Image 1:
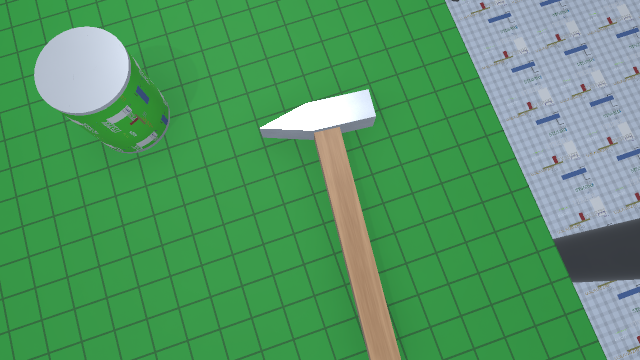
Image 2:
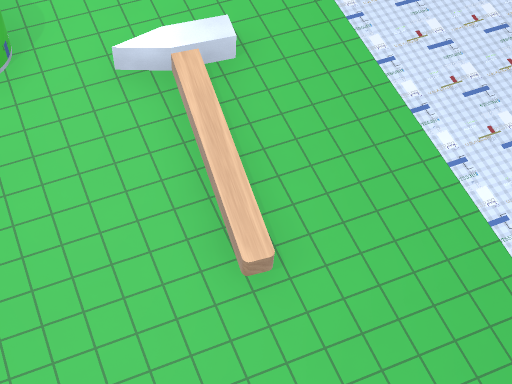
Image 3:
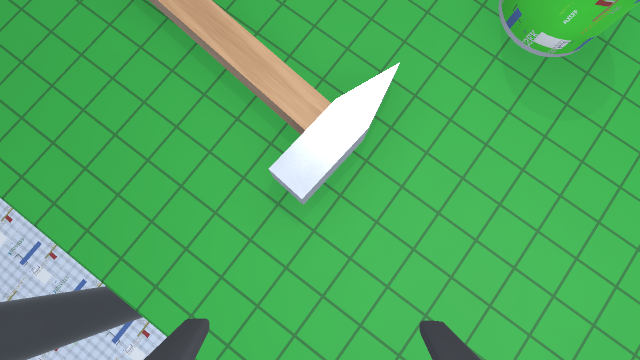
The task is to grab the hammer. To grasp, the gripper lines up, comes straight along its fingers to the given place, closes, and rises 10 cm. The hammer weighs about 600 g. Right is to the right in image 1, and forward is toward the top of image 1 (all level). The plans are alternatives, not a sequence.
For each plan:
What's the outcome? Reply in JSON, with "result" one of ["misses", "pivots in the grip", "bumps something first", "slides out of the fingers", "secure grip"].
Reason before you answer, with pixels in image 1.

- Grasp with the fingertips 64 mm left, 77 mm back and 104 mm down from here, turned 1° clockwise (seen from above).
Open fingertips: (298, 95) and (357, 135)
Their height above the table: 27 mm
Way in: clear.
The fingers overlap it by 3 mm from their tips.
They meet a corner or a slope.
That's too steep for friction to hold.
Answer: {"result": "slides out of the fingers"}

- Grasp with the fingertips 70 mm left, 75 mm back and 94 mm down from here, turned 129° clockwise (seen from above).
Open fingertips: (286, 119) and (357, 99)
Their height above the table: 36 mm
Way in: clear.
Between the pads: nothing. They close 8 mm short of it.
Answer: {"result": "misses"}
